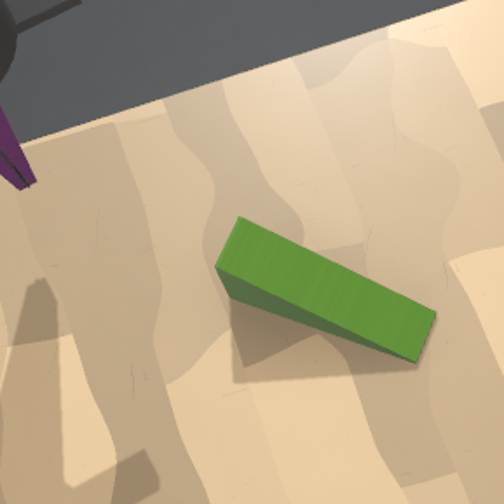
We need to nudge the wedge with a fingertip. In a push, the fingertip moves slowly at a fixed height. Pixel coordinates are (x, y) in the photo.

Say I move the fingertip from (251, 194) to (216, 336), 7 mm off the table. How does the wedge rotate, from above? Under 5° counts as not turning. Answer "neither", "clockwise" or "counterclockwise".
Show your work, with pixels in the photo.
In the photo, it goes mostly down.
The center of mass is at (302, 286). Projected to the push's height, it's at (304, 291).
The push's line passes left of the center of mass.
Pushing down, left of the center of mass, turns it counterclockwise.
Answer: counterclockwise
